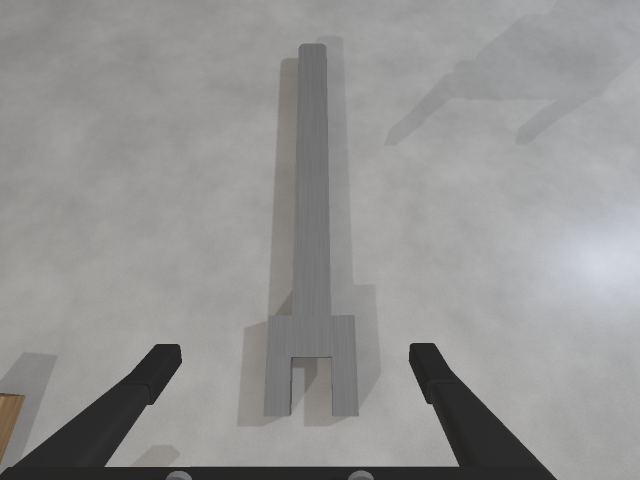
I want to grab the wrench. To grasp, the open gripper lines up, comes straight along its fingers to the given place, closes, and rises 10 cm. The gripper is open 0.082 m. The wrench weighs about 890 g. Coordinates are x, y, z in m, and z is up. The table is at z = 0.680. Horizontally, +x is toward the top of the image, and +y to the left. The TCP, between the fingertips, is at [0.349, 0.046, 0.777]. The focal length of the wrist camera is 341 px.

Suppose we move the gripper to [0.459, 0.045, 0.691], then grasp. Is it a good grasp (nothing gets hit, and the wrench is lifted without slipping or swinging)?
Yes.
